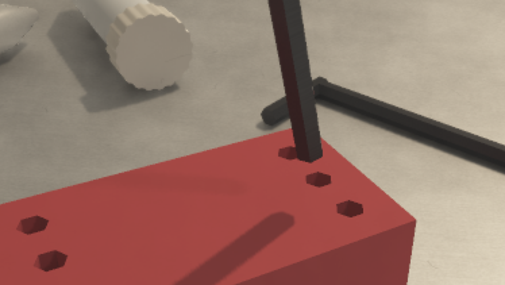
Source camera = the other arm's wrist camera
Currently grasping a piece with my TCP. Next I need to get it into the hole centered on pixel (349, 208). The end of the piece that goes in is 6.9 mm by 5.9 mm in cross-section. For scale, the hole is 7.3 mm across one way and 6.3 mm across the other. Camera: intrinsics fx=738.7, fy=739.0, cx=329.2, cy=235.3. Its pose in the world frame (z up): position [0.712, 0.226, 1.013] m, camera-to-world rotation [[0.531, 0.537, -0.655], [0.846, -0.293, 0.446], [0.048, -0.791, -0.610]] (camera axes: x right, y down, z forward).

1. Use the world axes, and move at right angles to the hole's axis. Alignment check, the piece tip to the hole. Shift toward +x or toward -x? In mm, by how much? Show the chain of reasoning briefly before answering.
Move to the right ≈ 10.1 mm, along [0.56, 0.83, 0.00]
Move away from the viewer ≈ -3.1 mm, along [-0.83, 0.56, 0.00]
x: 10.1 × 0.56 + -3.1 × -0.83 = 8.2 mm
=> +x, 8.2 mm
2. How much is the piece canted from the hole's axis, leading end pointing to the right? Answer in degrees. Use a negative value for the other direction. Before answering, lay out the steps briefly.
Leading end at (310, 154)
30 mm back along its center line: (291, 45)
If it were straight, that would be at (314, 31)
The difference has a component of 21.3 px to the left
At about 4.85 px/mm, that's 21.3 / 4.85 = 4.4 mm
Its top leans asin(4.4 / 30) = 8° that way, so its leading end points to the right
=> 8
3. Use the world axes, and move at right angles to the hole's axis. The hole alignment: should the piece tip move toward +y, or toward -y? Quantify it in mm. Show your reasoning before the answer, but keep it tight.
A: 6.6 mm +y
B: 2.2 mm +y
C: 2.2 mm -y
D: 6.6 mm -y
Move to the right ≈ 10.1 mm, along [0.56, 0.83, 0.00]
Move away from the viewer ≈ -3.1 mm, along [-0.83, 0.56, 0.00]
y: 10.1 × 0.83 + -3.1 × 0.56 = 6.6 mm
=> A
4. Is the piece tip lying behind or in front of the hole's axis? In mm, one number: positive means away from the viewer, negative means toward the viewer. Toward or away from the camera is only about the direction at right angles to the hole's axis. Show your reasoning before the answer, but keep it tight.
Leading end at (310, 154), hole at (349, 208)
Gap along the axis ≈ 12.6 mm
Pushed straight in, it lands at (308, 199)
Its miss has a component of 7.3 px away from the viewer
Scale that way ≈ 2.38 px/mm
Offset = 7.3 / 2.38 = 3.1 mm
=> 3.1
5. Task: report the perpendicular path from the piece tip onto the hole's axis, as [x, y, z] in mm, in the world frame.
[8.2, 6.7, 0.0]
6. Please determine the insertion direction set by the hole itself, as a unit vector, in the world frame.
[0.00, 0.00, -1.00]
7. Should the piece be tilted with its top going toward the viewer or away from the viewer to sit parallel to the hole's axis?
Away
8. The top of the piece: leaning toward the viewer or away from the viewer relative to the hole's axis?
Toward
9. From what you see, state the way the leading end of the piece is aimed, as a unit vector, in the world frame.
[-0.08, 0.23, -0.97]
